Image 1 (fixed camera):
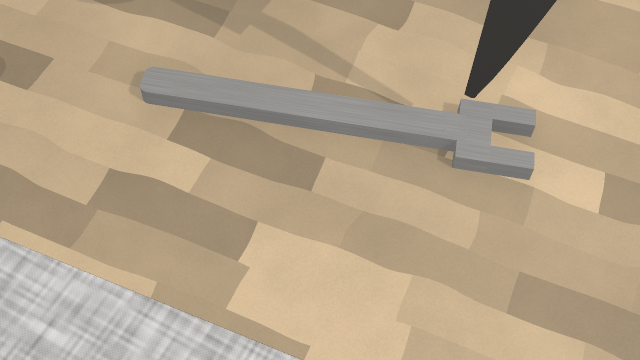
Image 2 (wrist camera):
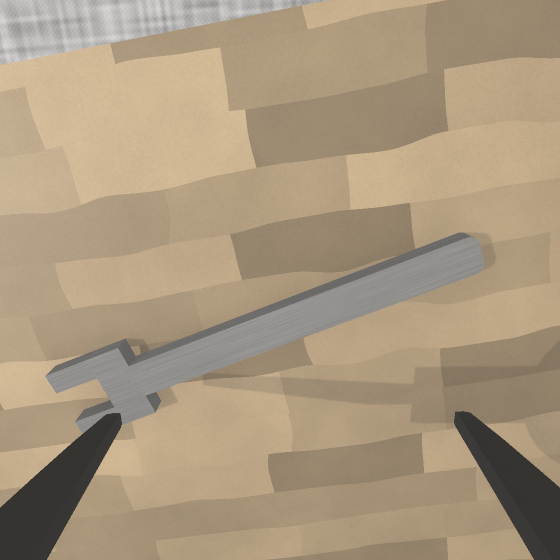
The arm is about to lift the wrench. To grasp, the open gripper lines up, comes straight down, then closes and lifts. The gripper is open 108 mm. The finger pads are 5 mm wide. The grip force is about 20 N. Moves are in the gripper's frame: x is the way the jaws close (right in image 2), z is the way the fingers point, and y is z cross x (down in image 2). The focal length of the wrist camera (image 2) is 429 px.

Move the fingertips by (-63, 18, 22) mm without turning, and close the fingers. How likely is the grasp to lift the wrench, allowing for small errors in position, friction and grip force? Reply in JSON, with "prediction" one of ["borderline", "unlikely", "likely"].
{"prediction": "unlikely"}

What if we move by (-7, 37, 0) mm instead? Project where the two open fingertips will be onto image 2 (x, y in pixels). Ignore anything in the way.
(114, 507) and (422, 506)

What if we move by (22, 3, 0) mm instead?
(189, 425) and (521, 423)

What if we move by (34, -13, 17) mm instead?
(230, 358) and (539, 355)

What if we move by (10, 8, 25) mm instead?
(173, 396) and (453, 394)

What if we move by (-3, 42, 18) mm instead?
(144, 482) and (418, 481)

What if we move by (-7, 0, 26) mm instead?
(128, 377) and (411, 375)
